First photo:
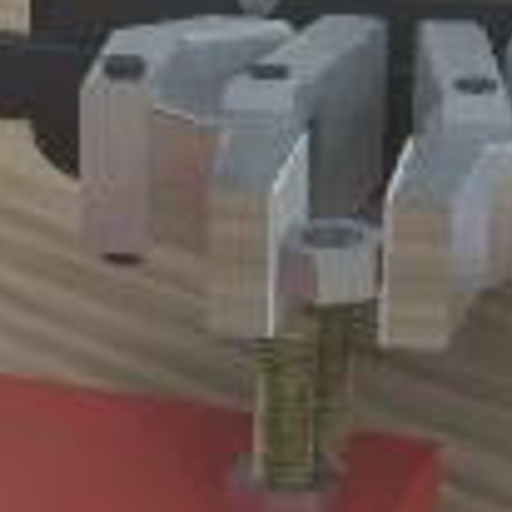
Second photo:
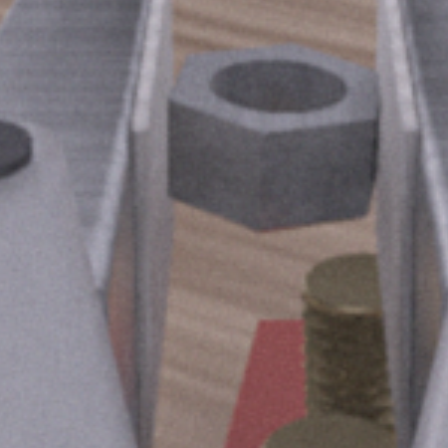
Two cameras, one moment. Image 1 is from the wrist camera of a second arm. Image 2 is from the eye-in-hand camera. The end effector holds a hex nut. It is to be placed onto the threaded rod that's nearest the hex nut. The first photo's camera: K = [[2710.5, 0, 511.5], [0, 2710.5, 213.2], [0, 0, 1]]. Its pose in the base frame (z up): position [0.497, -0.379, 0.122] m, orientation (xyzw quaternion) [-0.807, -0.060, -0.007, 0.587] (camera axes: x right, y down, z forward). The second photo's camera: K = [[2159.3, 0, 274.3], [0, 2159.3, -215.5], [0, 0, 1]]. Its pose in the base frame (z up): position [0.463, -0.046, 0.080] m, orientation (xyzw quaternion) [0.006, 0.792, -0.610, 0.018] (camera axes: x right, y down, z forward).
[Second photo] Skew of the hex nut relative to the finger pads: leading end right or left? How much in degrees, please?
Left, 2.9 deg
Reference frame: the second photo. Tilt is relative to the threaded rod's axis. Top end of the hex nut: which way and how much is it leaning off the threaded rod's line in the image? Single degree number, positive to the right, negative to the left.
4.9°
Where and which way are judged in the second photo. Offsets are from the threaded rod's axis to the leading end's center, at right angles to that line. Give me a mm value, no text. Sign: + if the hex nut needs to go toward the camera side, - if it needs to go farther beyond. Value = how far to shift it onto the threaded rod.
1
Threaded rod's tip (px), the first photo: (290, 323)
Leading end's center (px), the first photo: (333, 288)
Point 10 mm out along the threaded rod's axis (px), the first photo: (296, 224)
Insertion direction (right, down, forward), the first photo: [-0.08, 0.95, 0.31]
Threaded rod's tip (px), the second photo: (361, 279)
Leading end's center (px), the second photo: (273, 185)
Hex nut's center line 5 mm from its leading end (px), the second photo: (278, 87)
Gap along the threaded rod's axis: 4 mm
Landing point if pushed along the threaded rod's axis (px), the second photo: (276, 269)
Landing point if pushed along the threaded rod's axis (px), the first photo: (331, 332)
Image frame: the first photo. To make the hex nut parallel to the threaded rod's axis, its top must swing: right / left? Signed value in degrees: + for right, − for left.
4.9
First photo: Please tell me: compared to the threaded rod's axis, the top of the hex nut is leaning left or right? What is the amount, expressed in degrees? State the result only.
Left, 4.9 deg
